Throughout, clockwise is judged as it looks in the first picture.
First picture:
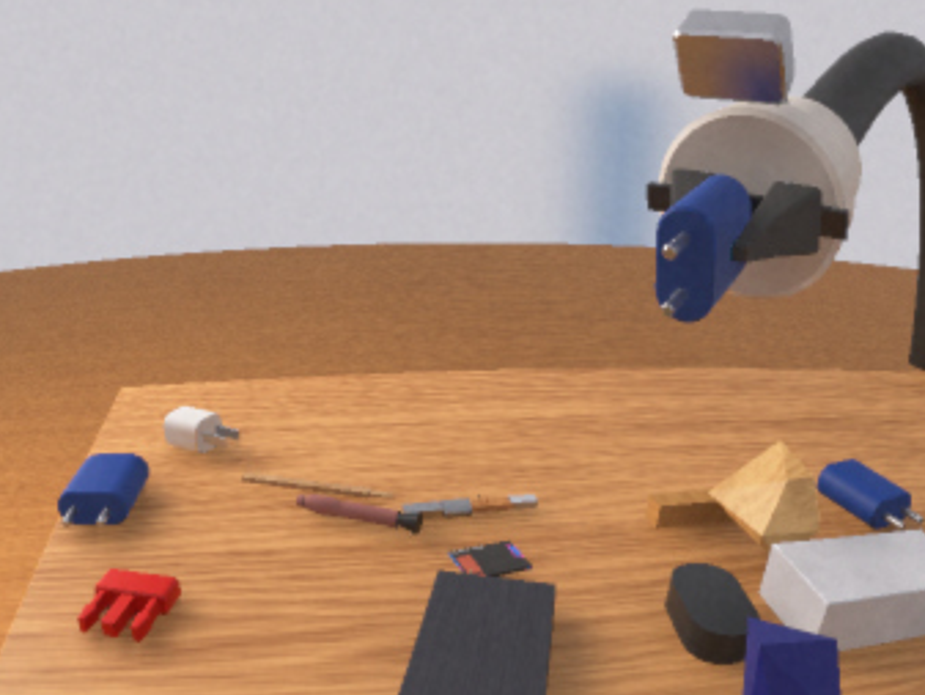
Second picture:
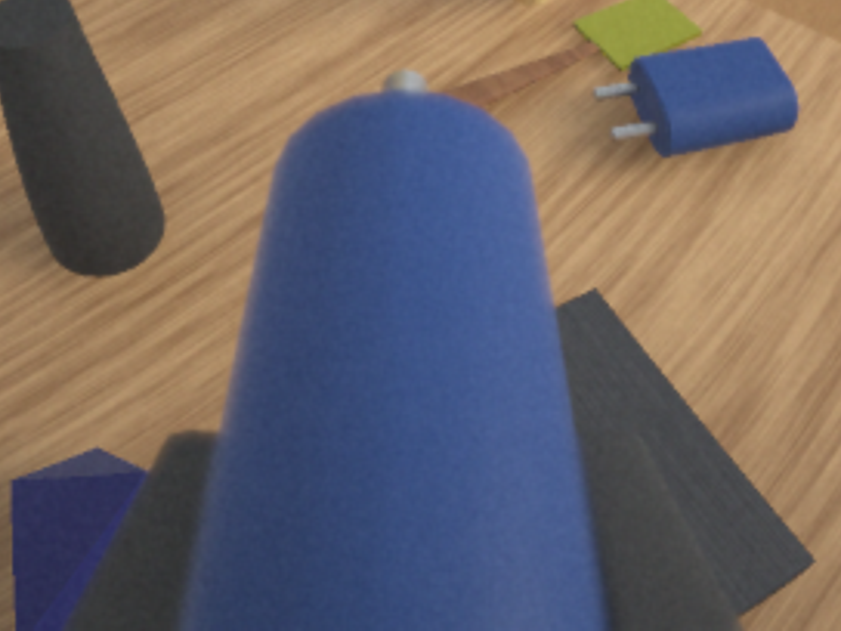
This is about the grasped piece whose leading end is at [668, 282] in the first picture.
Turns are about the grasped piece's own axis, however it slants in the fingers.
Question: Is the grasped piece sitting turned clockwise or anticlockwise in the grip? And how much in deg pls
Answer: 2° clockwise

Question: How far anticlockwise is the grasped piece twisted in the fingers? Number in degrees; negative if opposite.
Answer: -2
